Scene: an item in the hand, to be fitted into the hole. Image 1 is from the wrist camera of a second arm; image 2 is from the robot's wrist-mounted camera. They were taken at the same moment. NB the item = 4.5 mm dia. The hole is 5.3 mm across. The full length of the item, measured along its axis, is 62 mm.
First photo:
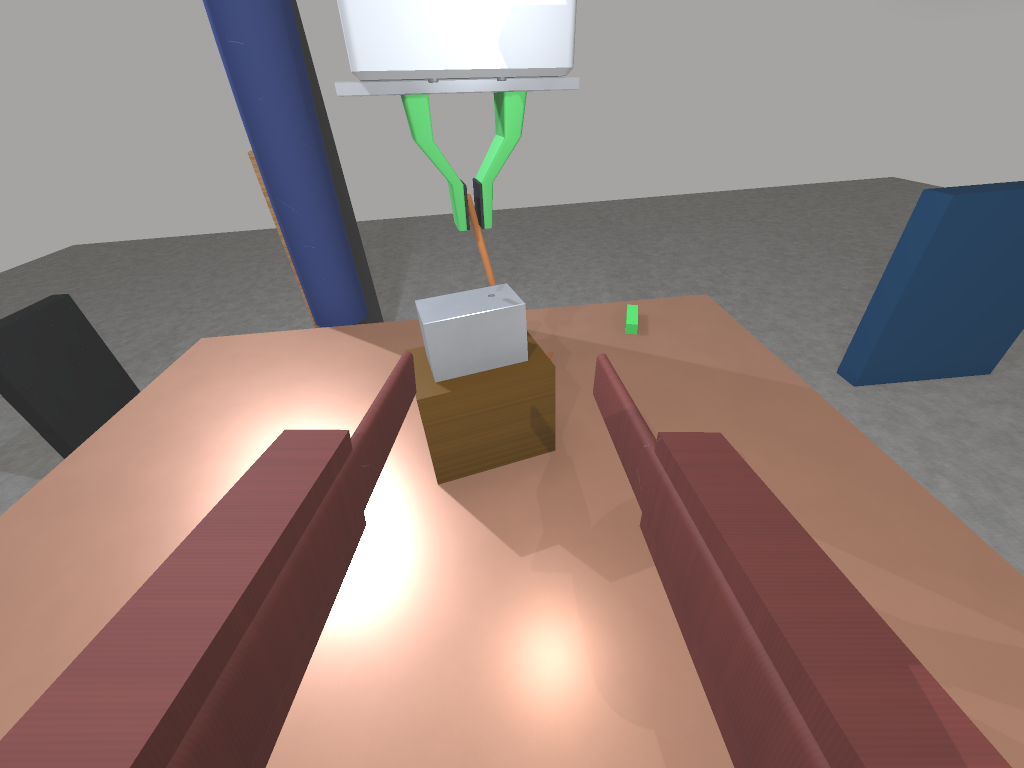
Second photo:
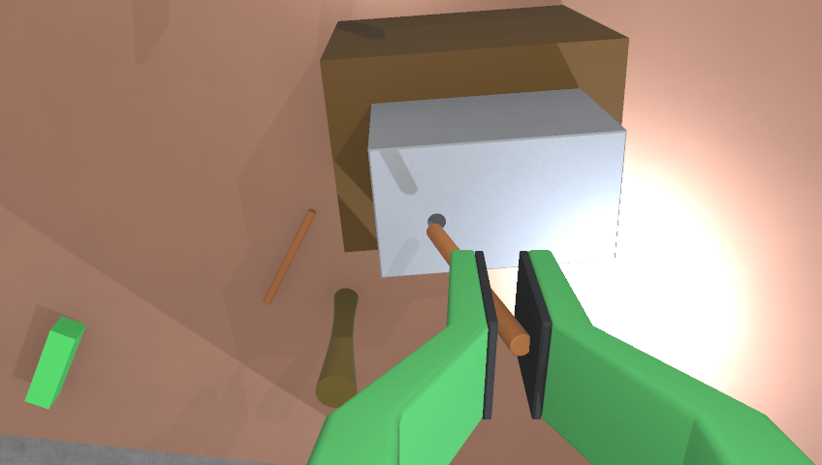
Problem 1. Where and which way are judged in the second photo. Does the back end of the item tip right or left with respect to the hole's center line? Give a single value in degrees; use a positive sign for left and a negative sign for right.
-12
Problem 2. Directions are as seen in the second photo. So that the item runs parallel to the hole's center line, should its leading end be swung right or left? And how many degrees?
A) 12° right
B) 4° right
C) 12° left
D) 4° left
A
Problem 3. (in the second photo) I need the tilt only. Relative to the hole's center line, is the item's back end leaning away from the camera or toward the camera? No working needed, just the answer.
Toward
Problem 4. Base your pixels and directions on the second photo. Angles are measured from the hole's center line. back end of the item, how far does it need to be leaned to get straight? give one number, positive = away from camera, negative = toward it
+5°
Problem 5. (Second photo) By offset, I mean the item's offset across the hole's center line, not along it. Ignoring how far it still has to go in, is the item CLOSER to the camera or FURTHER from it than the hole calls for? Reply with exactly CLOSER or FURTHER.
CLOSER
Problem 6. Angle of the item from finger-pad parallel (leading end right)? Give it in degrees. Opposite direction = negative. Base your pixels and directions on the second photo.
-13
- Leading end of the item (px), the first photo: (492,284)
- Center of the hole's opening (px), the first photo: (491,295)
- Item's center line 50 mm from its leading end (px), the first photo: (472,215)
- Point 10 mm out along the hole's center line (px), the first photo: (490,282)
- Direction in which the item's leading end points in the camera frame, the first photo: [0.22, 0.69, 0.69]
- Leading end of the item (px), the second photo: (434,230)
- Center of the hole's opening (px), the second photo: (436,221)
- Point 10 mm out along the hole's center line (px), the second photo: (439,237)
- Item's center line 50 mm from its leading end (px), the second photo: (498,314)
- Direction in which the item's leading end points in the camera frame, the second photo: [-0.23, -0.33, 0.92]
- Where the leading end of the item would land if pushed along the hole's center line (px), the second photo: (431,216)
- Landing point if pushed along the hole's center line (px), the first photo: (493,296)
